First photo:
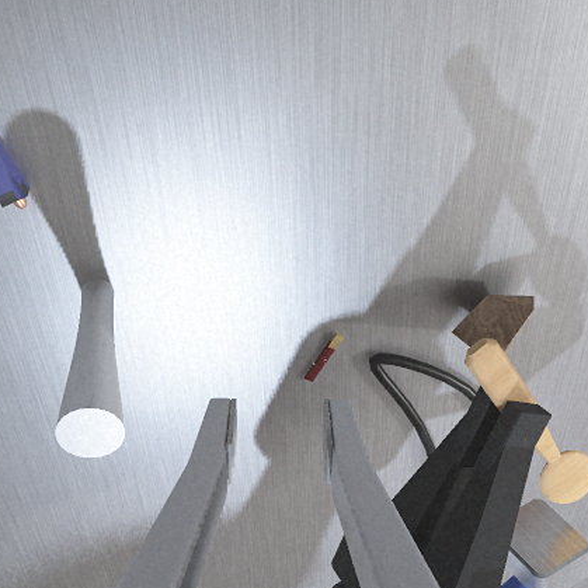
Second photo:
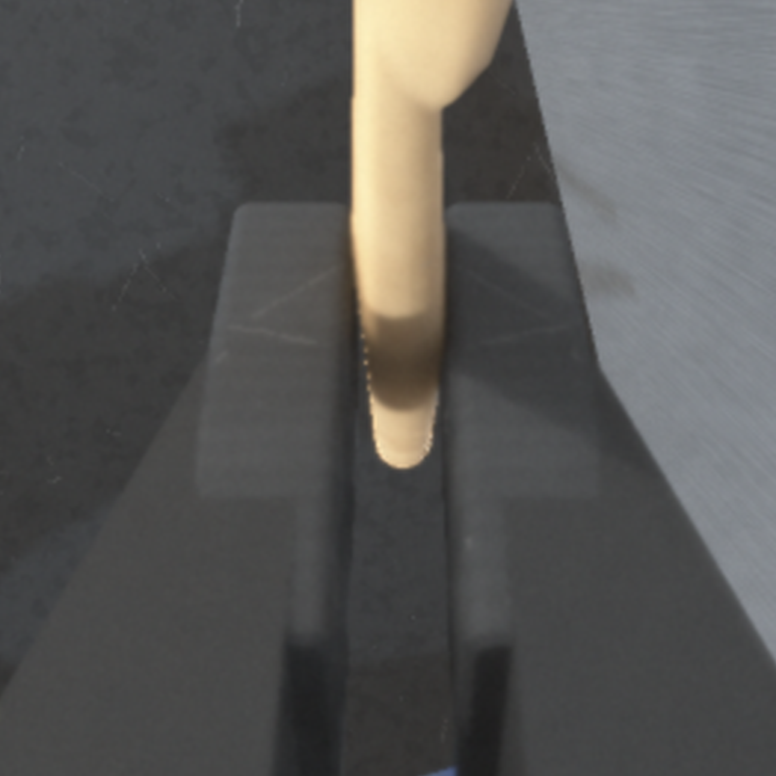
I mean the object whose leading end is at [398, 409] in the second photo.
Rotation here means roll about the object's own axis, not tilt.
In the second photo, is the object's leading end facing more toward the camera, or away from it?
Away
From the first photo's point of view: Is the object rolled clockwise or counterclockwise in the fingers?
Clockwise
